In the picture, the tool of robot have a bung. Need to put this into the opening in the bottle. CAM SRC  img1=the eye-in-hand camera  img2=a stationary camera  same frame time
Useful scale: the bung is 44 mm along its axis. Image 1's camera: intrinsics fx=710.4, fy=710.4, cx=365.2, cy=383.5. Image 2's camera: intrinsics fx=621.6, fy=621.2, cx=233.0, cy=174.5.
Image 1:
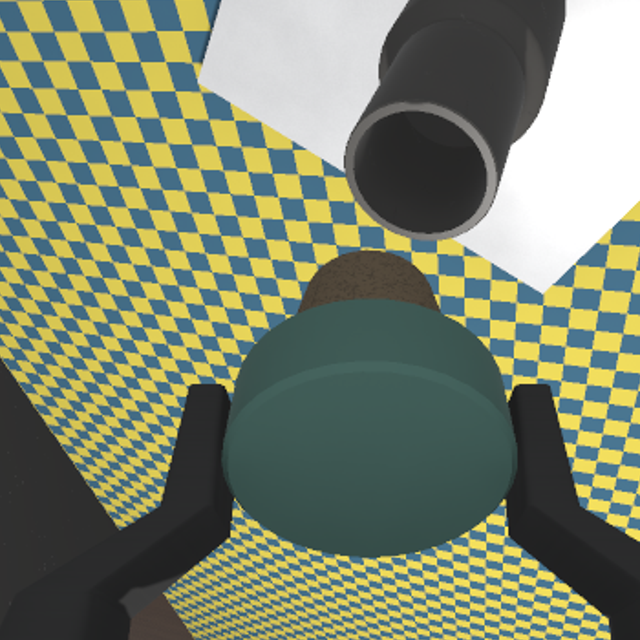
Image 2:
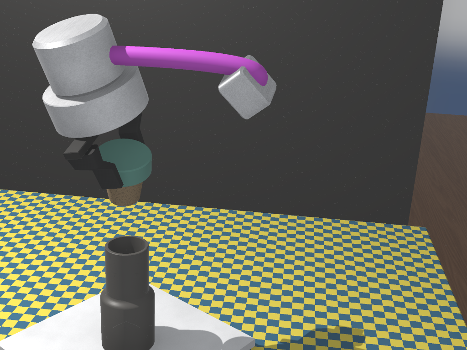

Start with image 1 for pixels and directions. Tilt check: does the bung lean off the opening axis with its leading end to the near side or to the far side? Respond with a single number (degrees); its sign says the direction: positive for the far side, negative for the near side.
11
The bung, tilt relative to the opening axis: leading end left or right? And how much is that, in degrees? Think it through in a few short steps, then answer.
Leading end at (368, 305)
30 mm back along its center line: (369, 413)
If it were straight, that would be at (319, 420)
The difference has a component of 42.0 px right
At about 5.92 px/mm, that's 42.0 / 5.92 = 7.1 mm
Its rear end leans asin(7.1 / 30) = 14° that way, so its leading end points left
=> left, 14°
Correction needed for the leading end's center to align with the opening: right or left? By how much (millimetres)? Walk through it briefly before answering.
Leading end at (368, 305), opening at (418, 176)
Gap along the axis ≈ 45.4 mm
Pushed straight in, it lands at (422, 181)
Its miss has a component of 5.0 px right
Scale that way ≈ 4.21 px/mm
Offset = 5.0 / 4.21 = 1.2 mm
=> left, 1.2 mm
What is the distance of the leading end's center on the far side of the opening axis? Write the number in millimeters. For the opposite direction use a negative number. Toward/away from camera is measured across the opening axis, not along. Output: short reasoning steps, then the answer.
Image 1: leading end at (368, 305), opening at (418, 176)
Image 2: leading end at (124, 196), opening at (126, 244)
Let g be the gap along the axis, d the offset away from image 1's camera, and s the offset to the right in image 1
s ≈ 1.2 mm
In image 1 it looks 26.2 mm out along the axis: 0.56 g + 0.83 d = 26.2
In image 2 it looks 40.4 mm out along the axis: 0.89 g + 0.29 d - 0.35 s = 40.4
Solving: g = 45.6 mm, d = 0.8 mm
=> 0.8
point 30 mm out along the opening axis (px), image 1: (385, 253)
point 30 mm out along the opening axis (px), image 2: (126, 213)
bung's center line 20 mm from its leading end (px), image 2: (123, 177)
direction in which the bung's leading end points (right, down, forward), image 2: [-0.08, 0.79, 0.61]
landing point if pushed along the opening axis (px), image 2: (125, 245)
